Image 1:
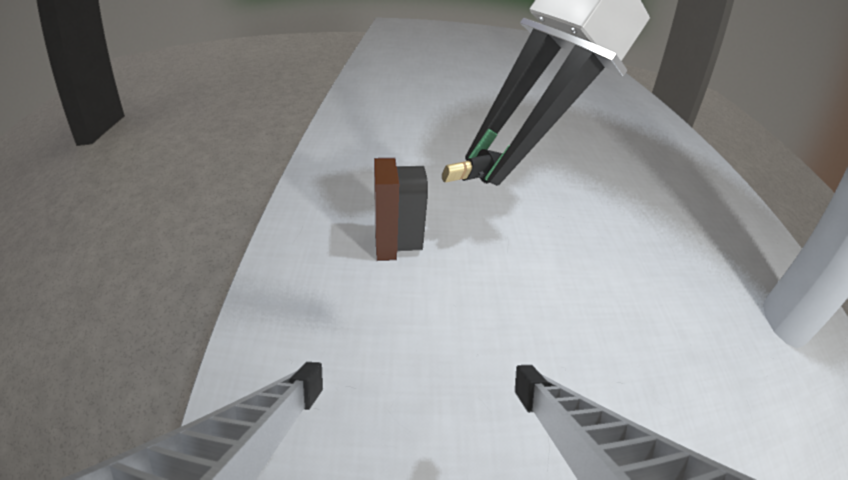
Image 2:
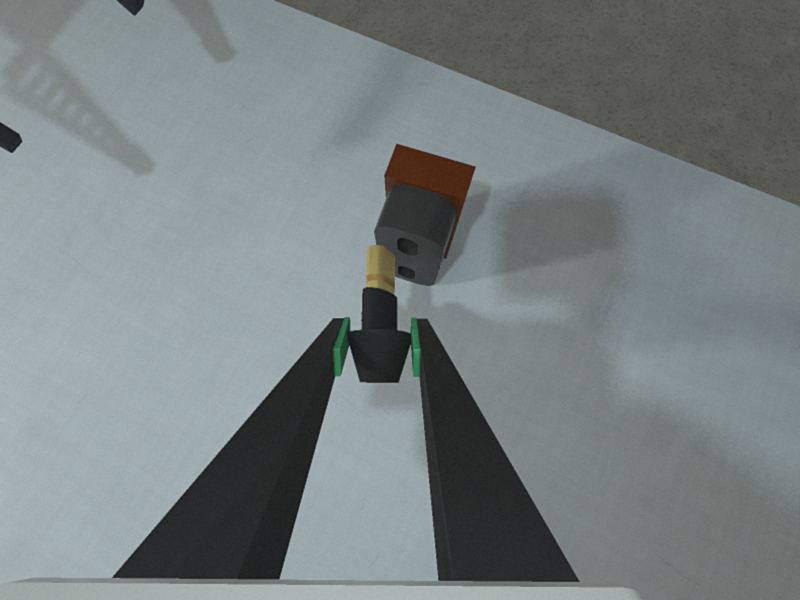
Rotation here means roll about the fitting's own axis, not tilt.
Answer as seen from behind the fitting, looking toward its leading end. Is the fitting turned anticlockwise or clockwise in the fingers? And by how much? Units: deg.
22 degrees anticlockwise

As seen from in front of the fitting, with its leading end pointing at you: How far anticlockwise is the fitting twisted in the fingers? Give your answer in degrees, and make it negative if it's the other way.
-22

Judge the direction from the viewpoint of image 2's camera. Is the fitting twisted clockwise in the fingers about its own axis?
No
